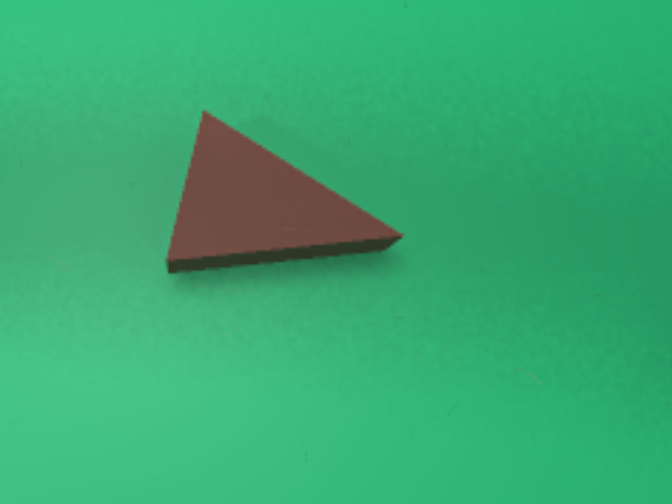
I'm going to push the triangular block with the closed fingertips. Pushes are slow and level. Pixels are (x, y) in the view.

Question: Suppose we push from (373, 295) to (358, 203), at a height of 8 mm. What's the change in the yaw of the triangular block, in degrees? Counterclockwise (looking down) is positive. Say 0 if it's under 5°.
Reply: 25
